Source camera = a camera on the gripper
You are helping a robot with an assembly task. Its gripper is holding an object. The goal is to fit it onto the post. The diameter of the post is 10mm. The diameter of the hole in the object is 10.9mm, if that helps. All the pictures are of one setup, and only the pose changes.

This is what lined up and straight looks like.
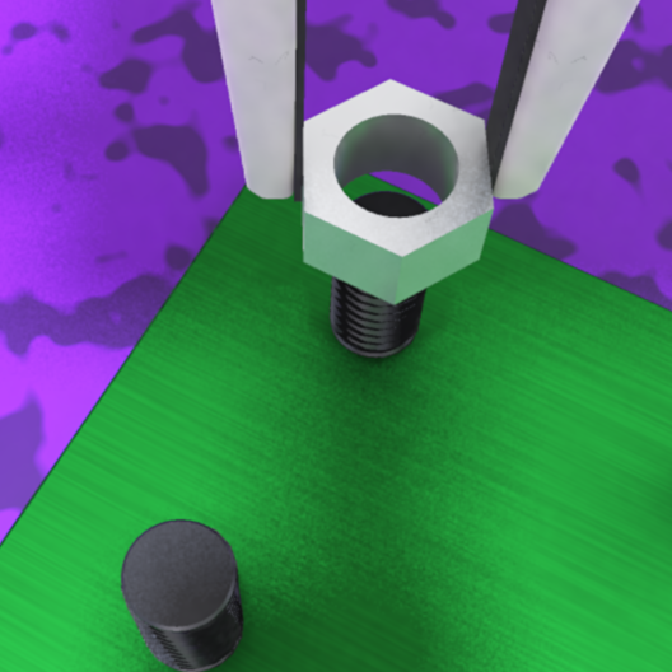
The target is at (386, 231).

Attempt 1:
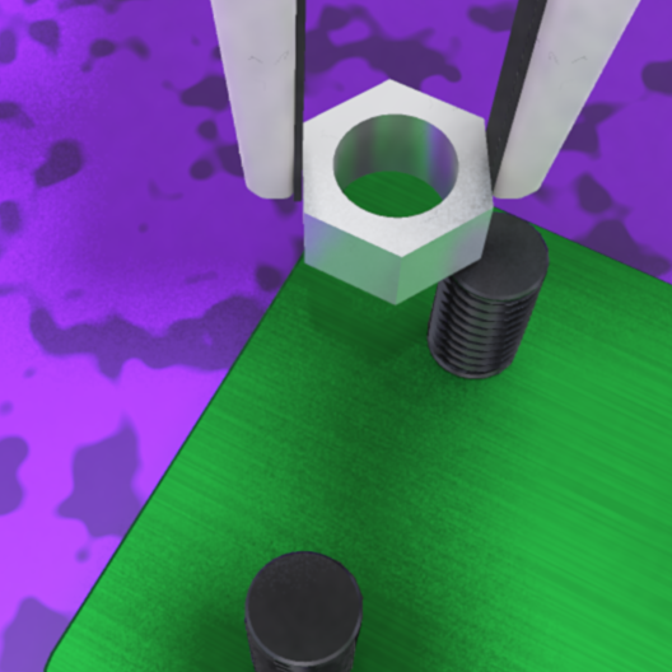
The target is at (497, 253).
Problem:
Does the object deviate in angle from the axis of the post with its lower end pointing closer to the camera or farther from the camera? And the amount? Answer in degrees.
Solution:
0°

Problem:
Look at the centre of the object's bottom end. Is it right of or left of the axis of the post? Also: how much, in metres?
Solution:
0.0105 m left

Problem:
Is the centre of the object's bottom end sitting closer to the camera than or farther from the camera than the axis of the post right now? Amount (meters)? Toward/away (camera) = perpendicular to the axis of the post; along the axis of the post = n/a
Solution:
0.0004 m farther

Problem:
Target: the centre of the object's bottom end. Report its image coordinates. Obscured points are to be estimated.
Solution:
(389, 219)

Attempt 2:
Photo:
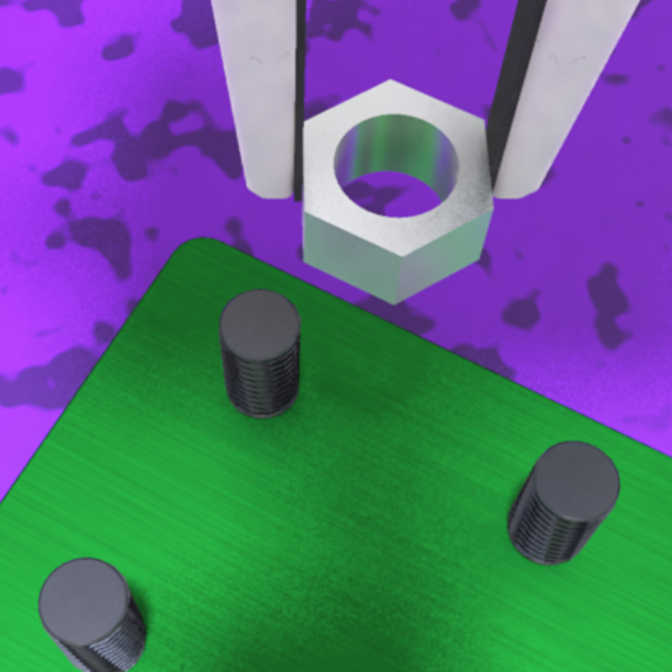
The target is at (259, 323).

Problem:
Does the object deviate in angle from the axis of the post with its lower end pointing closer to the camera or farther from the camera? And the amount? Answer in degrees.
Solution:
0°

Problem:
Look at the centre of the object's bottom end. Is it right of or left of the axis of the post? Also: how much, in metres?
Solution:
0.0129 m right

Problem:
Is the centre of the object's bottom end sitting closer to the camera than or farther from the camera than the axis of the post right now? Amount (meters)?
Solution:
0.0042 m closer

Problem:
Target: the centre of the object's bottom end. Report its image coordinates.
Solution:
(388, 219)

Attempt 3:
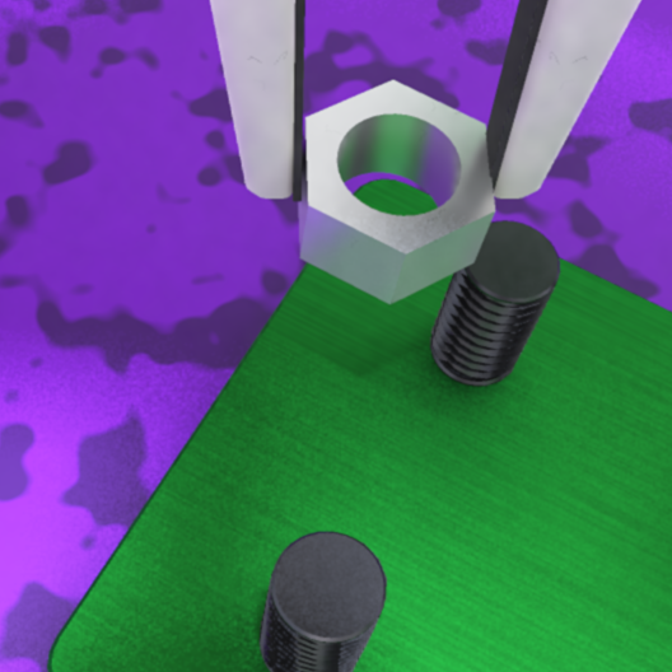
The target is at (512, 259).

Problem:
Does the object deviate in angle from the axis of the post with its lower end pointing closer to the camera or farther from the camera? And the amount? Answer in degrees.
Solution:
2° farther

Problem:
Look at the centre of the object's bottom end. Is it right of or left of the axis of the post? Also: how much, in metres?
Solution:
0.0127 m left

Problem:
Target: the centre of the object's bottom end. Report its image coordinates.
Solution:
(384, 220)

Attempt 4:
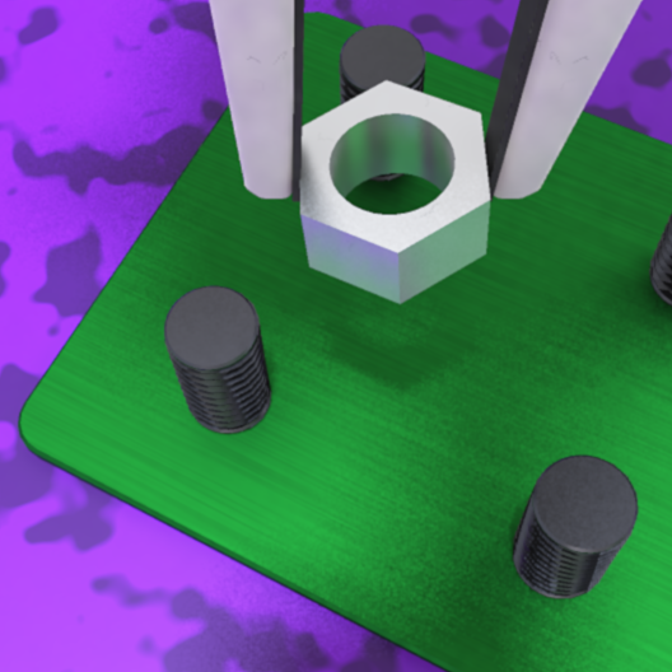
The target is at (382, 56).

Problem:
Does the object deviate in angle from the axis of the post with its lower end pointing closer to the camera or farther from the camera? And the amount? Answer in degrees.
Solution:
2° closer

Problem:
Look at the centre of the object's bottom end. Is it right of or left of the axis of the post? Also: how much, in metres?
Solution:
0.0016 m right

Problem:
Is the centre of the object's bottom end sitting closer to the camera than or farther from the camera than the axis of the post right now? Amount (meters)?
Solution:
0.0288 m closer

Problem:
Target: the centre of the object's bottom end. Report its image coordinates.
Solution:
(394, 220)

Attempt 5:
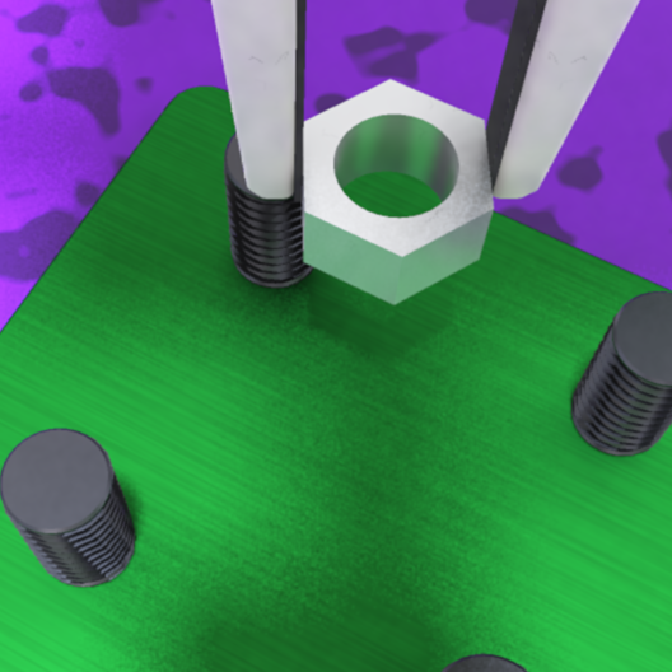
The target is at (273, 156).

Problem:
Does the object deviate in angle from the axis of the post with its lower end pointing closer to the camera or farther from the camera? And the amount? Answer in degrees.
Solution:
0°

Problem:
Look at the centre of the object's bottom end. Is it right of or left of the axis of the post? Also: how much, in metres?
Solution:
0.0112 m right

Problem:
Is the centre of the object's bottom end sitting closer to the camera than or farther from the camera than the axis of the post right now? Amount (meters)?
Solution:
0.0074 m closer

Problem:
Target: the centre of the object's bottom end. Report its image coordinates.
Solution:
(388, 219)
